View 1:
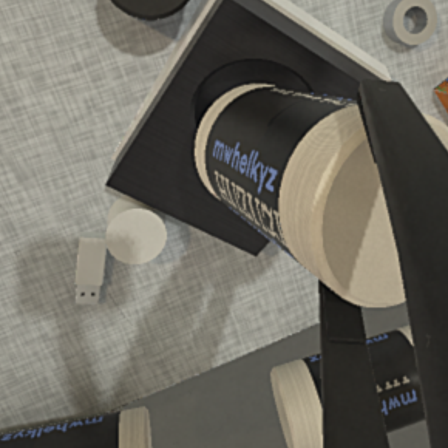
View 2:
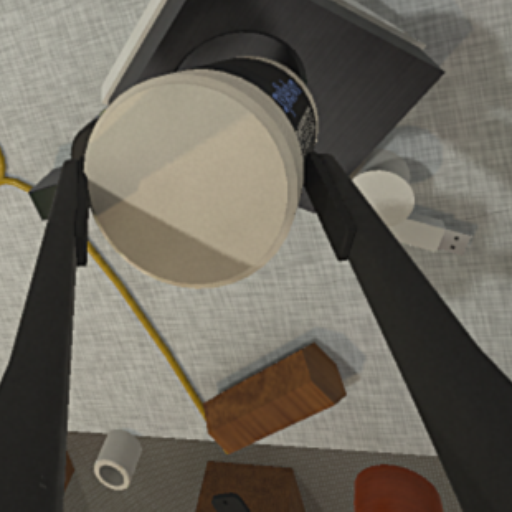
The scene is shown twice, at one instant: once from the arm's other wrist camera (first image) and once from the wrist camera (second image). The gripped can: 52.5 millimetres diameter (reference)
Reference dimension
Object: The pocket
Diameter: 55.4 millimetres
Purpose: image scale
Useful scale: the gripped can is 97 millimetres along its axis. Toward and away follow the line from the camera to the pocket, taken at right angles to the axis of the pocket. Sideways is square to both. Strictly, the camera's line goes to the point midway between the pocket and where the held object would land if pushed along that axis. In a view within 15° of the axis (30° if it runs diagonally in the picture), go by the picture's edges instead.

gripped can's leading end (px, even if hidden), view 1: (253, 146)
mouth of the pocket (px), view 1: (254, 118)
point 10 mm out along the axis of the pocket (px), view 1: (254, 130)
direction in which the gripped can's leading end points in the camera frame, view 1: [-0.44, -0.17, 0.88]
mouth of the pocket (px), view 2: (236, 94)
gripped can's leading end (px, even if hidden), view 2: (247, 122)
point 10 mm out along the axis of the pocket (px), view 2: (241, 106)
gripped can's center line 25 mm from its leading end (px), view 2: (236, 133)
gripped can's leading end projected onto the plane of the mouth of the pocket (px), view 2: (236, 93)
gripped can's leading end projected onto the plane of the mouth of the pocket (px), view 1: (255, 118)
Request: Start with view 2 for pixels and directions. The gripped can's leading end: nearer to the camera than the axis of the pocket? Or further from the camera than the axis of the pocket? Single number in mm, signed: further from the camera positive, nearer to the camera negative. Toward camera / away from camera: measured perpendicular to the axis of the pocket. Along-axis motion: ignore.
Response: -0.1
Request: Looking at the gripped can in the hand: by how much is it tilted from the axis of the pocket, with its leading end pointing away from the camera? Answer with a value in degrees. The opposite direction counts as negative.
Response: +31
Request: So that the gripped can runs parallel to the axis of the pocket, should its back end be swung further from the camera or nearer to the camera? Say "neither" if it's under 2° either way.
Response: further
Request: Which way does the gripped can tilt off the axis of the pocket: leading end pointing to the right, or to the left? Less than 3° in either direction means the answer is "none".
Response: right
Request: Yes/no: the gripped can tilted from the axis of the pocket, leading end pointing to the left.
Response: no
